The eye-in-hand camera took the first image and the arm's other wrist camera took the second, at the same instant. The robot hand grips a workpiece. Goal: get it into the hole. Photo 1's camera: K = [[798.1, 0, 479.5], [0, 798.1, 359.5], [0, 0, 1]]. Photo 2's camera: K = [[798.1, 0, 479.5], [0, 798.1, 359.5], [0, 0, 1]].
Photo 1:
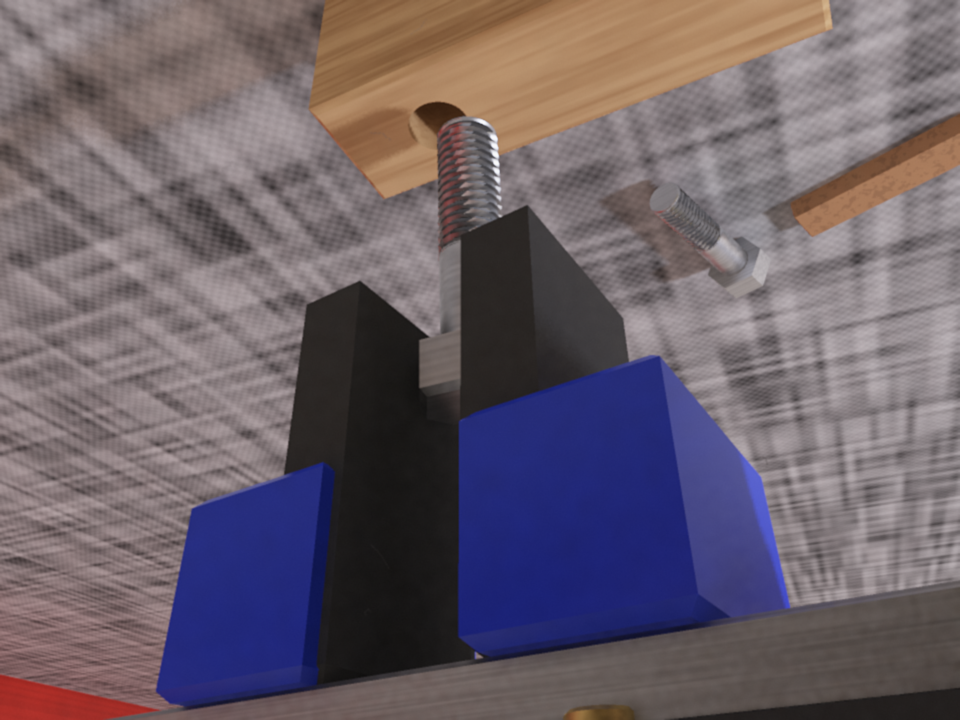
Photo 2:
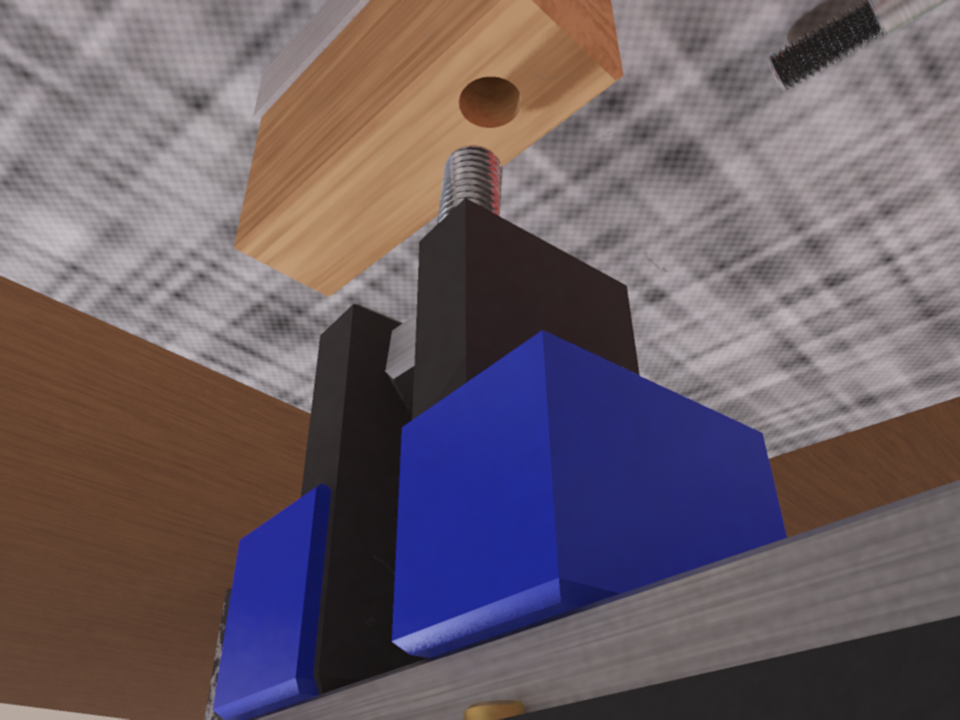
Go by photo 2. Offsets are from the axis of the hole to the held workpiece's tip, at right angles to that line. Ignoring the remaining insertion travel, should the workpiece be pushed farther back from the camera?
No.
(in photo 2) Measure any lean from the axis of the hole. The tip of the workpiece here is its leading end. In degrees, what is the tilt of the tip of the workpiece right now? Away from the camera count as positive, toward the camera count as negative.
+6.4°
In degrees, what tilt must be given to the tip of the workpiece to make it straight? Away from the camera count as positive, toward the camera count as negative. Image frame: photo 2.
-6.4°
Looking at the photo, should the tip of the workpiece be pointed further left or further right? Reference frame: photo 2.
It should be pointed further left.
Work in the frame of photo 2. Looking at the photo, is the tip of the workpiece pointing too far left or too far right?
It's pointing too far right.
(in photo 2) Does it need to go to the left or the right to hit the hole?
right
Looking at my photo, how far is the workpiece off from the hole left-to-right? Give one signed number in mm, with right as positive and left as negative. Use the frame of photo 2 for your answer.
-2.4 mm
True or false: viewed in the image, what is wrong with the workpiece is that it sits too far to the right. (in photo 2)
False
